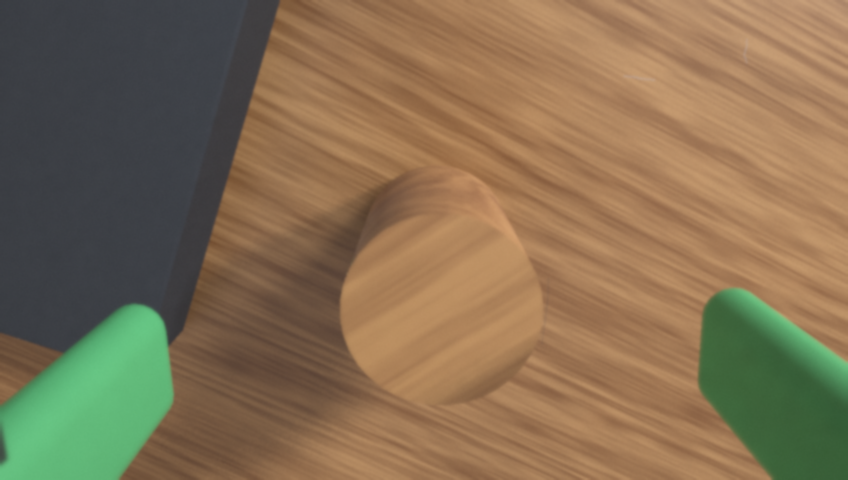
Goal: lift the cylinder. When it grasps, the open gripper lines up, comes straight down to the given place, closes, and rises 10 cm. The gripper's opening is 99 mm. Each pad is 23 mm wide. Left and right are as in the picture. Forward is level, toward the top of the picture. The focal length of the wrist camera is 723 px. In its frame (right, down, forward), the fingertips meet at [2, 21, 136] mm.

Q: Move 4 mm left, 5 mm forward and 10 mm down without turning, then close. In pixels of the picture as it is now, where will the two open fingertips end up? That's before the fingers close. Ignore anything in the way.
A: [166, 315] and [663, 302]

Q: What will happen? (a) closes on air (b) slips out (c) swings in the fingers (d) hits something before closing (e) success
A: a
